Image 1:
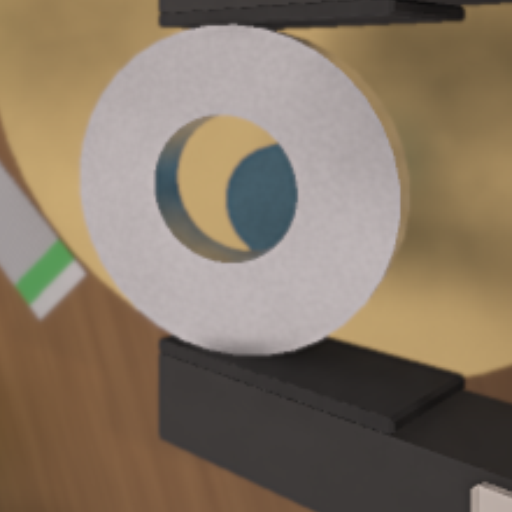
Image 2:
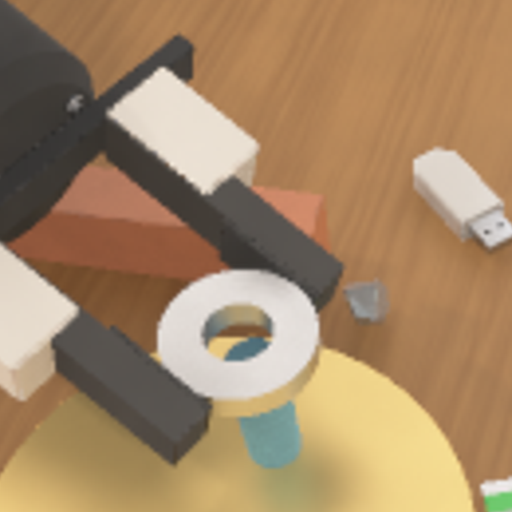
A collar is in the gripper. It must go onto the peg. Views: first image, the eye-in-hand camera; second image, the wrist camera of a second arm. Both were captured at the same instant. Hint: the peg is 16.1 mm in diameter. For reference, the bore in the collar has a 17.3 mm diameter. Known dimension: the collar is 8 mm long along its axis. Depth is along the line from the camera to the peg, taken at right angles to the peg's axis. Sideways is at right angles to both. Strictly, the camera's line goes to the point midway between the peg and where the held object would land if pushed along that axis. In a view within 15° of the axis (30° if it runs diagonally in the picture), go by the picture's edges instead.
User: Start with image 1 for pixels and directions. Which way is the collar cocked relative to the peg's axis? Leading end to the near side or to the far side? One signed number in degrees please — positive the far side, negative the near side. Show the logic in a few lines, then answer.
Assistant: Leading end at (243, 180)
10 mm back along its center line: (215, 191)
If it were straight, that would be at (216, 190)
The difference has a component of 1.7 px to the far side
At about 8.29 px/mm, that's 1.7 / 8.29 = 0.2 mm
Its tail end leans asin(0.2 / 10) = 1° that way, so its leading end points to the near side
=> -1

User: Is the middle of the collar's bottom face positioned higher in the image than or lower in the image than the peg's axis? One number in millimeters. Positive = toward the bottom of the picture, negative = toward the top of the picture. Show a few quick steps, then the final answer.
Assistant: Leading end at (243, 180), peg at (282, 203)
Gap along the axis ≈ 11.2 mm
Pushed straight on, it lands at (267, 172)
Its miss has a component of 35.2 px toward the top of the picture
Scale that way ≈ 7.57 px/mm
Offset = 35.2 / 7.57 = 4.6 mm
=> -4.6
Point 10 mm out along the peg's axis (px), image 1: (262, 214)
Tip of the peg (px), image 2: (253, 362)
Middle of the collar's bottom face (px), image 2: (242, 351)
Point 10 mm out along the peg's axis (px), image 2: (247, 339)
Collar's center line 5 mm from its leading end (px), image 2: (239, 338)
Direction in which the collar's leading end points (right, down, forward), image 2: [0.01, 0.50, 0.87]
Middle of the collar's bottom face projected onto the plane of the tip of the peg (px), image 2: (249, 377)

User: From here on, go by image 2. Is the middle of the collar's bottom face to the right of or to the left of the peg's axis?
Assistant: Left

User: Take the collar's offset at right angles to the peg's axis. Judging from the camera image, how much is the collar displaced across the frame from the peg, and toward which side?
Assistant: 2.0 mm toward the left
